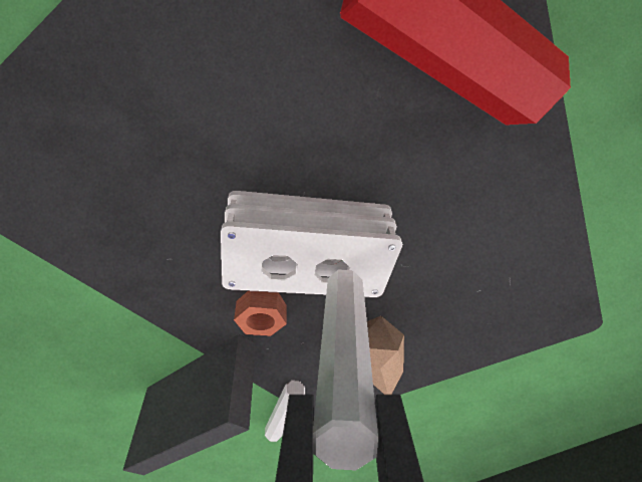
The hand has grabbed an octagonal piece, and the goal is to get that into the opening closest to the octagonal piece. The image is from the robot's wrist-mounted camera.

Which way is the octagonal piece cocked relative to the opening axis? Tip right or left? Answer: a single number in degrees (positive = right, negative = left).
4.2
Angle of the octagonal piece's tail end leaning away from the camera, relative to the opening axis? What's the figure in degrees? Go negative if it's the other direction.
-22.4
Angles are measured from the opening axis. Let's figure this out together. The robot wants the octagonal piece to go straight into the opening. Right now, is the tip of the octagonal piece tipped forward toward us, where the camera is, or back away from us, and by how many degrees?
Back away from us, 22.4 degrees.
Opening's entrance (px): [331, 271]
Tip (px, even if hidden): [344, 284]
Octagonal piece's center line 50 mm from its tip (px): [344, 339]
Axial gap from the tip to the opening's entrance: 10.4 mm
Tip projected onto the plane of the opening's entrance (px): [342, 270]
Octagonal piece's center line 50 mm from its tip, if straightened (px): [357, 369]
